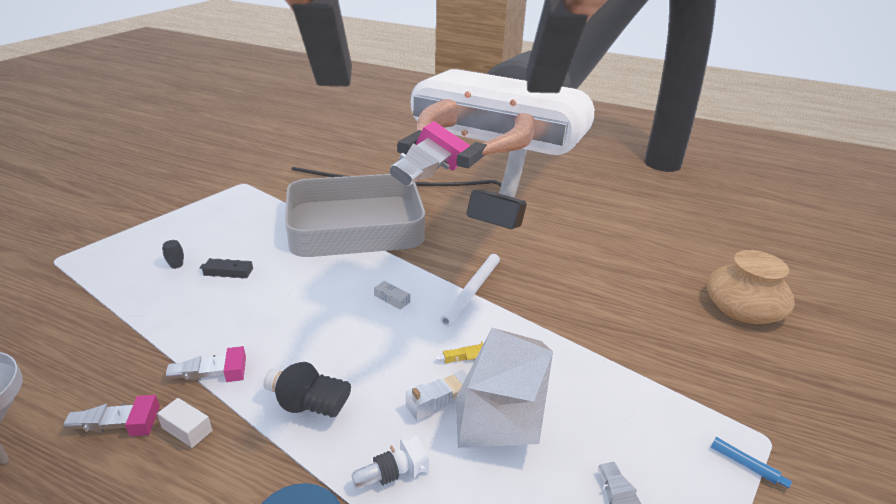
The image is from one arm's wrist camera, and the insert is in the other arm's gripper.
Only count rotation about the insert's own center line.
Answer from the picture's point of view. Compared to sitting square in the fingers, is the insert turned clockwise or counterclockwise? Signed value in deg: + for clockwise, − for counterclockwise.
+23.0
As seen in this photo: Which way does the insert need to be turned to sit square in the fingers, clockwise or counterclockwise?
Counterclockwise
